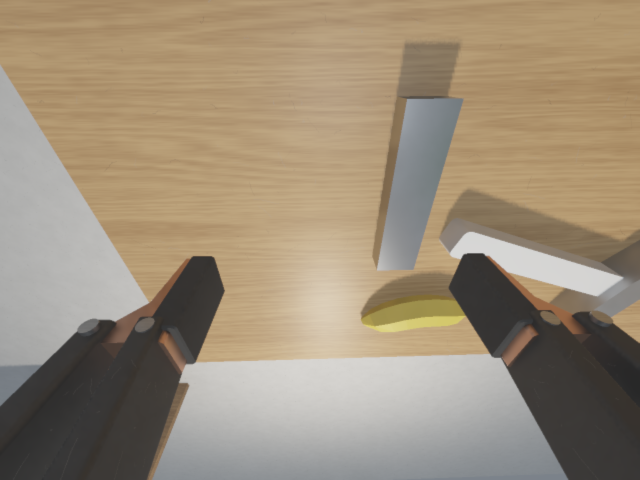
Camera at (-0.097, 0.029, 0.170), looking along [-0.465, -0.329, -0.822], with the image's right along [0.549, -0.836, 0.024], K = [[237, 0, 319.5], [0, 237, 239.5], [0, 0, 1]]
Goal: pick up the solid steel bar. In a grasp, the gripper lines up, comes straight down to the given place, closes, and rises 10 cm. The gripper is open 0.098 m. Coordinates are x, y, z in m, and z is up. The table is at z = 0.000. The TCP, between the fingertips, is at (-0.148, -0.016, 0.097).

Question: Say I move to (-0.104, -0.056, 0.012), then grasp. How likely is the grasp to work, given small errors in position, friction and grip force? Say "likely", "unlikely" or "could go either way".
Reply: likely

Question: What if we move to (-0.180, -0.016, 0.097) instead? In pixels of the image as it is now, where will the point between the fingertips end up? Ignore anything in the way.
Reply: (299, 315)

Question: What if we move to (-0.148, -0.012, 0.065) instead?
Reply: (327, 229)

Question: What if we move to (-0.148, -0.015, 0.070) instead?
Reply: (333, 236)

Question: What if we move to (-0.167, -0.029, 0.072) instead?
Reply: (333, 273)

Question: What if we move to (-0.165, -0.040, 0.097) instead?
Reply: (357, 314)

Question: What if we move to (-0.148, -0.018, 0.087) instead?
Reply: (339, 260)

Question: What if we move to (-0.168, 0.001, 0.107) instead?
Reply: (275, 306)

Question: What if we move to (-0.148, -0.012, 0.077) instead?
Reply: (328, 242)
